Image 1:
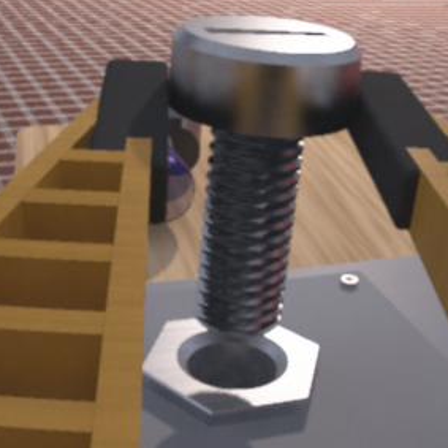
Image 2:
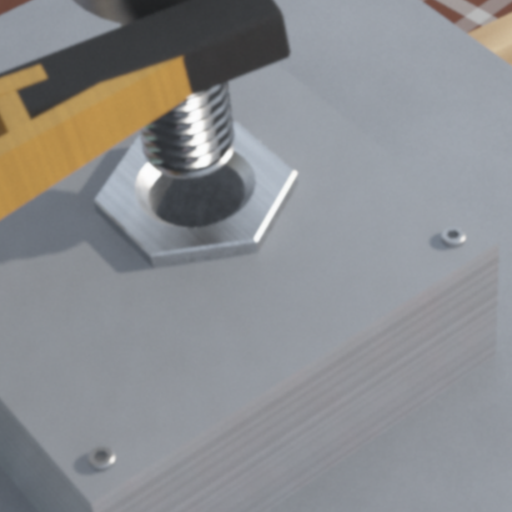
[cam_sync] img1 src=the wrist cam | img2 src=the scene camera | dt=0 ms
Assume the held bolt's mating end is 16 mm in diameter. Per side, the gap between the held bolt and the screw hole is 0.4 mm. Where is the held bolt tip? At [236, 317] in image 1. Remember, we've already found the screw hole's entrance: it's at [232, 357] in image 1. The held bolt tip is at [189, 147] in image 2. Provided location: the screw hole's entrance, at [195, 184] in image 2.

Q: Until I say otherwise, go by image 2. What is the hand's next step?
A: It's lined up and straight, so guide it straight in.
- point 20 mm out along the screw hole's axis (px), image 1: [240, 262]
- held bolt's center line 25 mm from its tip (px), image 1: [251, 189]
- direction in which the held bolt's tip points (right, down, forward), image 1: [-0.09, 0.96, 0.27]
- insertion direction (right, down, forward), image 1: [-0.06, 0.96, 0.27]
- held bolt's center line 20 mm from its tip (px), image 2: [175, 57]
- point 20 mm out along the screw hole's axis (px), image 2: [181, 96]
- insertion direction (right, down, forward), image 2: [0.02, 0.68, 0.74]
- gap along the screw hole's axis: 8.8 mm
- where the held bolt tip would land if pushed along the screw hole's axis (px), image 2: [195, 185]
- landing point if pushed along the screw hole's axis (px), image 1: [233, 357]
